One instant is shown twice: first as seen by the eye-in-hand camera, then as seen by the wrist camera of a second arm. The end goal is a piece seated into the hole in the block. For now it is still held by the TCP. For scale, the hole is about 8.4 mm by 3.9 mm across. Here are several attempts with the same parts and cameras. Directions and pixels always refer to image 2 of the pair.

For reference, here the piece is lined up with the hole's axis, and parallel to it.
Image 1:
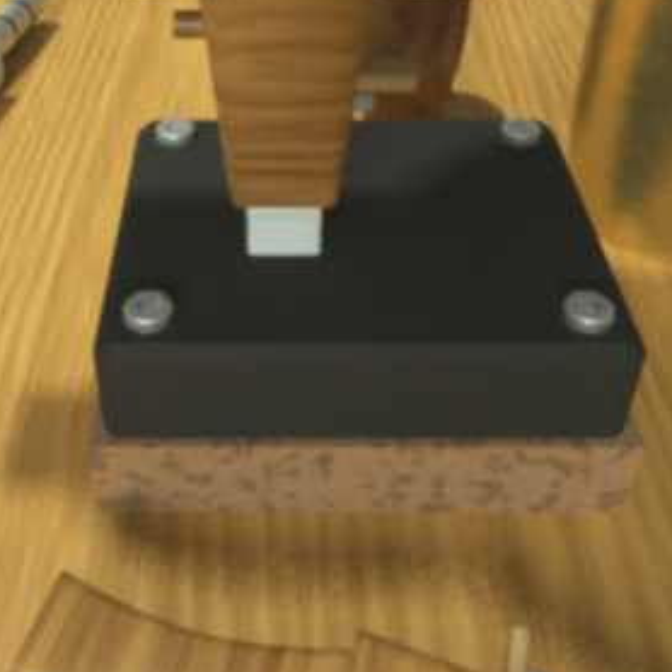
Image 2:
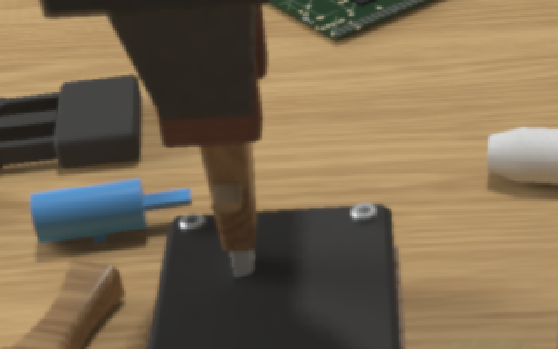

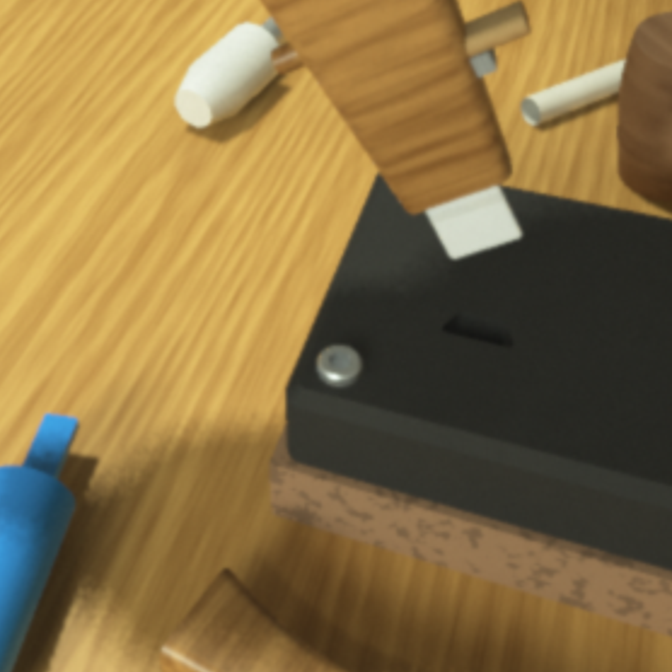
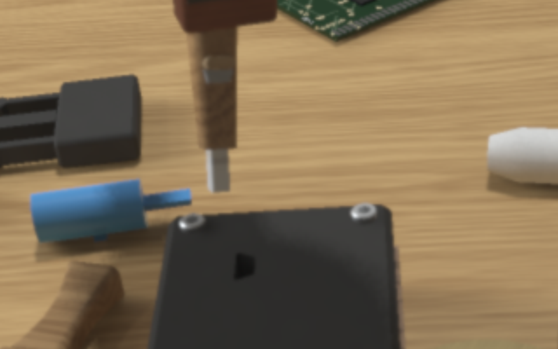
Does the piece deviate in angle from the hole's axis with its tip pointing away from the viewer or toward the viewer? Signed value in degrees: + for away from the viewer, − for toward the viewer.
-28
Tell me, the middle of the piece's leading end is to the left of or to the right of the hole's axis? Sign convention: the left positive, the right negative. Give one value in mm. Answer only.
+2.6
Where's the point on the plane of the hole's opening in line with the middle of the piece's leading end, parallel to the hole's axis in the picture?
(231, 265)

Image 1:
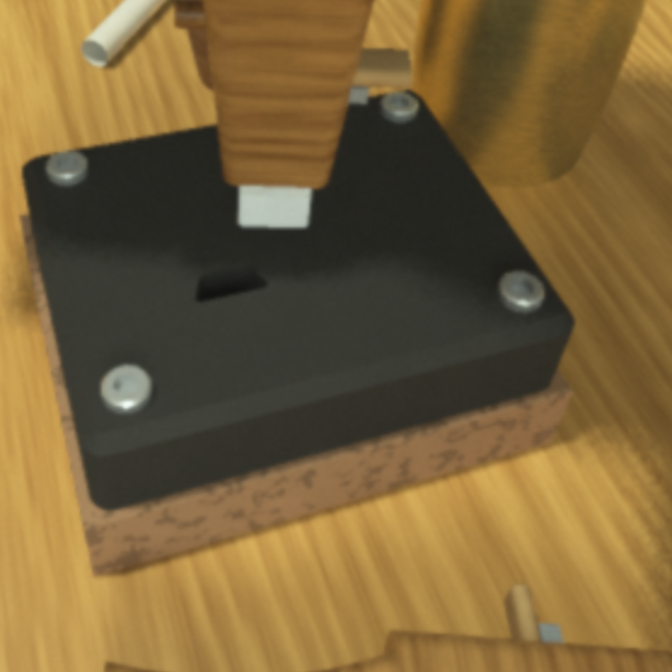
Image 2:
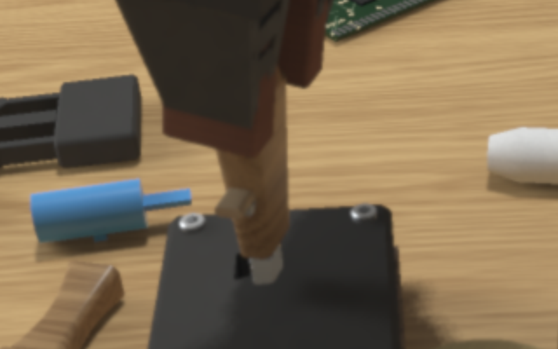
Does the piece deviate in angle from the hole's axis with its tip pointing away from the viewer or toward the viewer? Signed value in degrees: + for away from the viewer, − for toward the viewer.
0
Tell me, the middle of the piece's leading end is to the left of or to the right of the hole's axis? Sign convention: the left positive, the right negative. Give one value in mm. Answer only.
-4.4
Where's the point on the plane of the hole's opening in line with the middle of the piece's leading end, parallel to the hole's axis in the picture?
(271, 287)

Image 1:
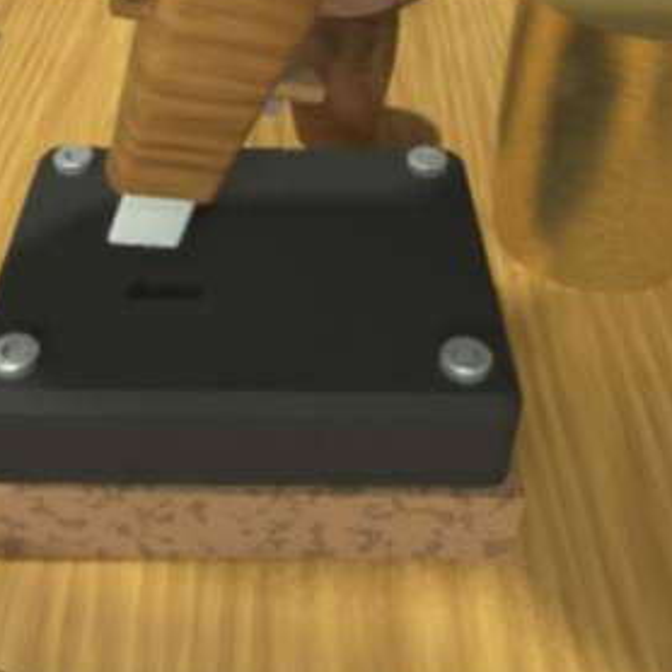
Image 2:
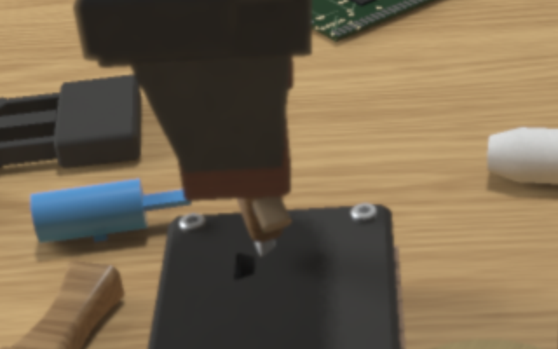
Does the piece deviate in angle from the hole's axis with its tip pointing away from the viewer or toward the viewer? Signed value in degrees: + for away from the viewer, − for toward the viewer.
+21
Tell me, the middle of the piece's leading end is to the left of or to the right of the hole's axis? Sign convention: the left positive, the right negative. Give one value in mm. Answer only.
-4.1
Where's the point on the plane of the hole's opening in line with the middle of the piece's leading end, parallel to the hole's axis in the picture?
(265, 255)

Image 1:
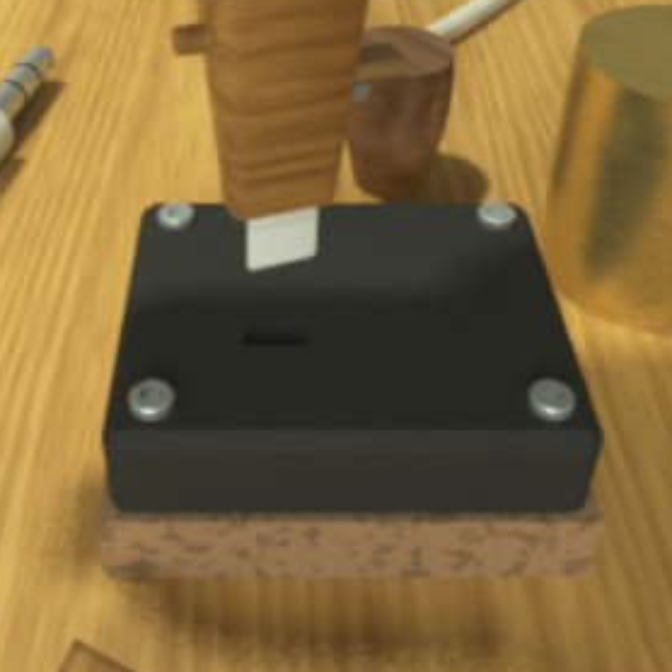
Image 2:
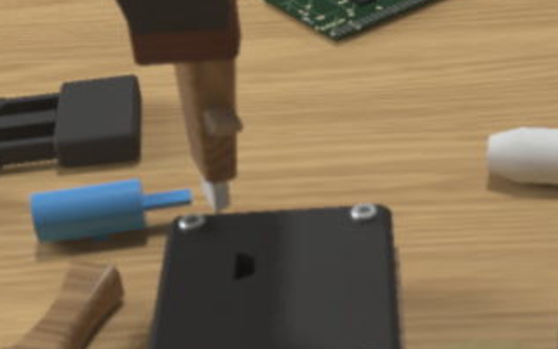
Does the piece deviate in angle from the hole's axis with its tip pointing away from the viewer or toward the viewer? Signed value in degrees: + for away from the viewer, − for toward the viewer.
+1
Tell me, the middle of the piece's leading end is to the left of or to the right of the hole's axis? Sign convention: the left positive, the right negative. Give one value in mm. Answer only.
+3.1
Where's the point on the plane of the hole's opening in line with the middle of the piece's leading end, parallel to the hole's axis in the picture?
(228, 267)

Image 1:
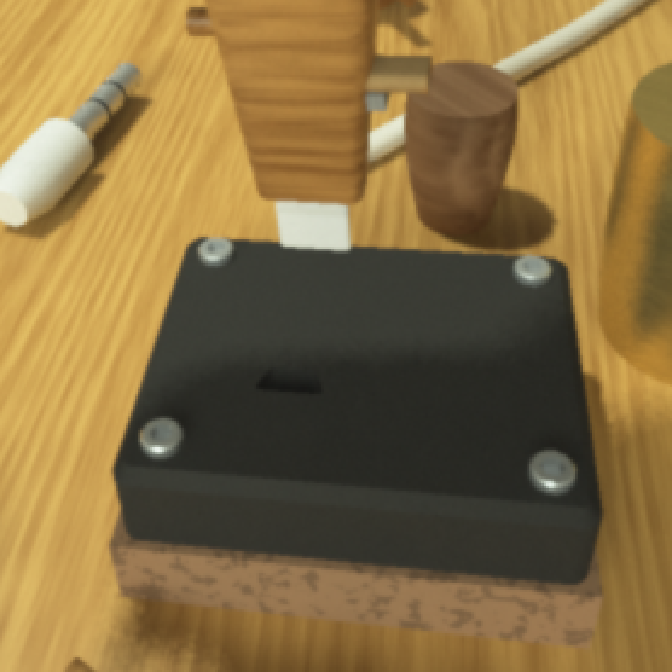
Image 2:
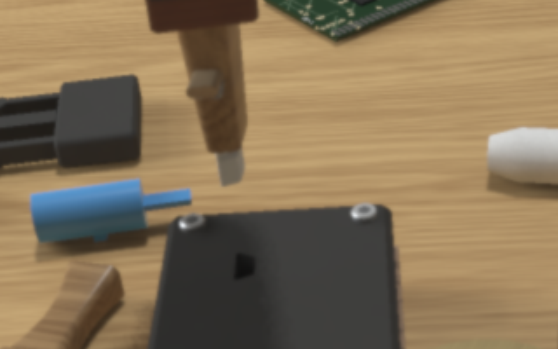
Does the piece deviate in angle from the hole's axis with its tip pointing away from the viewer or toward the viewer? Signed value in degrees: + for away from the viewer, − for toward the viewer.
-3
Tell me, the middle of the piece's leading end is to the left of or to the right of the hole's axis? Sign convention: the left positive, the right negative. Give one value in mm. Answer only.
-0.4
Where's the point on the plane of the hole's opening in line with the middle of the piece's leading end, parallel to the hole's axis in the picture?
(248, 278)
